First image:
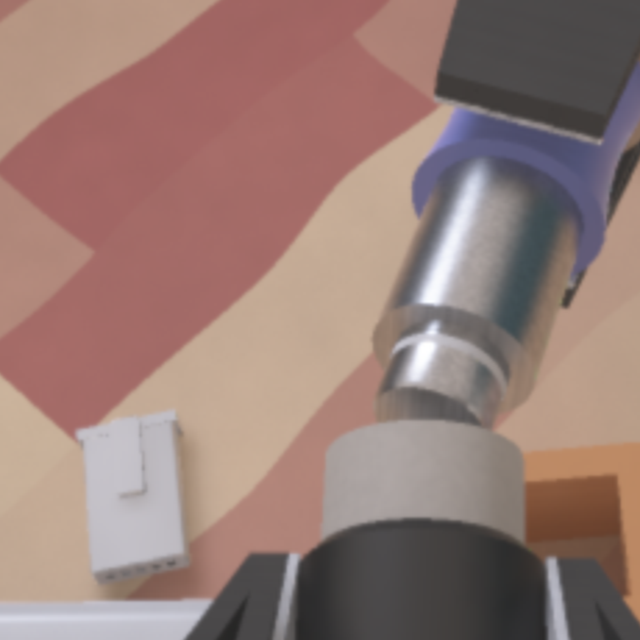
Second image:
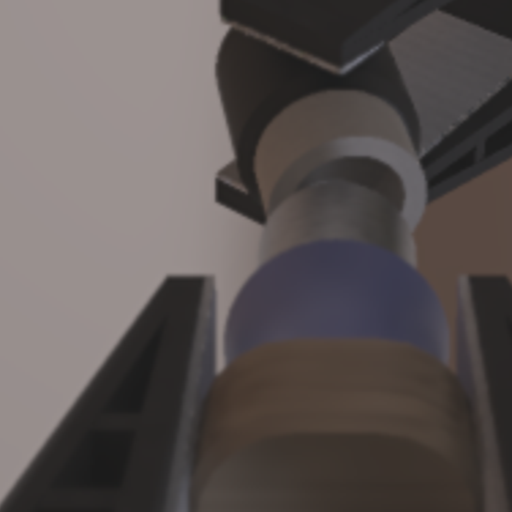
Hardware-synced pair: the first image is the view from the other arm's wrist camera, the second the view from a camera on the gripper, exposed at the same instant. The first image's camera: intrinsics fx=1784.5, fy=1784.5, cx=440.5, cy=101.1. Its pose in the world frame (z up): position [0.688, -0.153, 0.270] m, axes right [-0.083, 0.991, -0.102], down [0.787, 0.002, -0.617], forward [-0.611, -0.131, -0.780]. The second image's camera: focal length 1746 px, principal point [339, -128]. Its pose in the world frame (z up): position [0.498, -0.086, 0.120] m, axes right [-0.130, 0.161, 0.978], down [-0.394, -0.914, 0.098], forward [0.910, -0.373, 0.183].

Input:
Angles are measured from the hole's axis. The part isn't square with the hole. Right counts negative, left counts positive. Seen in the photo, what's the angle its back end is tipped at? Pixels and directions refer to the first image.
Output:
-16°
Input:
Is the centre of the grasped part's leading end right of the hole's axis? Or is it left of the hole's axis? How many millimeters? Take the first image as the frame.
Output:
right, 0.3 mm
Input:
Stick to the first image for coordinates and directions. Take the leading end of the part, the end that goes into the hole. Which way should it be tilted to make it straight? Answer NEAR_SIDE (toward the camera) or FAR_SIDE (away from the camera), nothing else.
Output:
FAR_SIDE
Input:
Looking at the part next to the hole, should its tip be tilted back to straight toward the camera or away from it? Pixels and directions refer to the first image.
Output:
Its tip should be tilted back away from the camera.
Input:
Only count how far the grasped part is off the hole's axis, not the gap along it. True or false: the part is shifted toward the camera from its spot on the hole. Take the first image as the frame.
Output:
False
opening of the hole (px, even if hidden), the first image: [424, 459]
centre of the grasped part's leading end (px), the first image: [429, 424]
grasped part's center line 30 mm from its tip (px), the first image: [529, 152]
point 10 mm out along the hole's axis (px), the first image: [427, 336]
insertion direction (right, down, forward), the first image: [-0.01, 0.83, -0.55]
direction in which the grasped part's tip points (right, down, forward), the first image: [-0.29, 0.66, -0.69]
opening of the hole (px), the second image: [347, 204]
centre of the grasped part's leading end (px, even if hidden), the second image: [336, 227]
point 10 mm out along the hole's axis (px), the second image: [372, 277]
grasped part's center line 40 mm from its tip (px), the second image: [336, 469]
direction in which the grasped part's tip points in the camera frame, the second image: [0.00, -0.19, 0.98]
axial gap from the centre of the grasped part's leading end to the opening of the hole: 3.5 mm
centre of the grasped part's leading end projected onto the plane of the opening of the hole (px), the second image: [328, 202]
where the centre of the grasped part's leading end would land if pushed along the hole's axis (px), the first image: [428, 469]
